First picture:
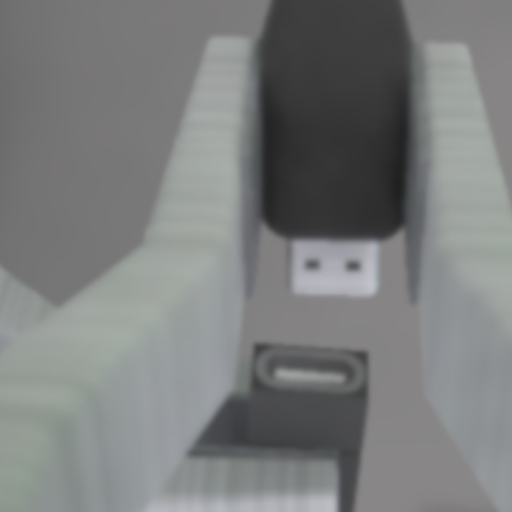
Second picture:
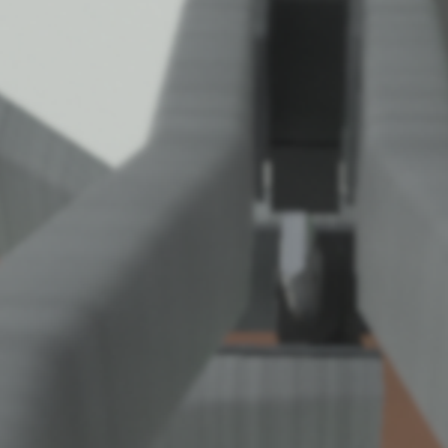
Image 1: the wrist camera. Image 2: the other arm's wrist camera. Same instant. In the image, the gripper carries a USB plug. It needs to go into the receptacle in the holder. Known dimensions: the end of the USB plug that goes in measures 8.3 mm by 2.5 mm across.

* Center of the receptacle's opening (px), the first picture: [310, 370]
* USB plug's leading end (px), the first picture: [332, 288]
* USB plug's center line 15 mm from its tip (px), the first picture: [334, 143]
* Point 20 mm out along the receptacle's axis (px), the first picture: [324, 218]
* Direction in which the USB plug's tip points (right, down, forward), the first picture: [0.01, 0.94, 0.35]
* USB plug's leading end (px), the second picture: [294, 238]
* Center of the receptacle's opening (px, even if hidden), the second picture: [306, 157]
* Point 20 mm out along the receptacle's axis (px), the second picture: [303, 302]
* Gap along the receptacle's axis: 12 mm
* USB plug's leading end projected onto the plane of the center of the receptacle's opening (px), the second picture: [295, 145]
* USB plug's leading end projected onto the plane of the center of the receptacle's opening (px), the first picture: [323, 378]
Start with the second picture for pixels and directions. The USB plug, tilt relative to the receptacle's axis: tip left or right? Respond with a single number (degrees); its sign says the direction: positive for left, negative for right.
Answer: 11
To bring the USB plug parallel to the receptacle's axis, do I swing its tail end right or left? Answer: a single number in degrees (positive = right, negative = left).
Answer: -11
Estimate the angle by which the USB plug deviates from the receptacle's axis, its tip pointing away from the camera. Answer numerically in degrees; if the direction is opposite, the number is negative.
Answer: 4
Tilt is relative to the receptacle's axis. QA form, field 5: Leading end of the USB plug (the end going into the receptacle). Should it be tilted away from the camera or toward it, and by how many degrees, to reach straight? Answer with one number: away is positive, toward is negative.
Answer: -4°
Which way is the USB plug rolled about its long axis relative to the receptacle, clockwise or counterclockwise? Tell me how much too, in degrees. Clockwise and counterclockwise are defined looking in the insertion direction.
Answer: 0°
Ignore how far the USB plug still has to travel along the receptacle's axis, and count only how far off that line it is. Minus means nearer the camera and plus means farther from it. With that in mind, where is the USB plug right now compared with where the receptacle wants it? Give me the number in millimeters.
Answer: +1 mm
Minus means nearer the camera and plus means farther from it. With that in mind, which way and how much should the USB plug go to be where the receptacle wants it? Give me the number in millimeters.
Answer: -1 mm
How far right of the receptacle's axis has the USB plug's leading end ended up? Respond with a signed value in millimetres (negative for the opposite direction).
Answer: -1
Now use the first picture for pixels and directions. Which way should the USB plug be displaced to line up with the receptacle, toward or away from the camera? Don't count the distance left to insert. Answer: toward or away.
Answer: away
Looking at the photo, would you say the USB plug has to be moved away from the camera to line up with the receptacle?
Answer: Yes
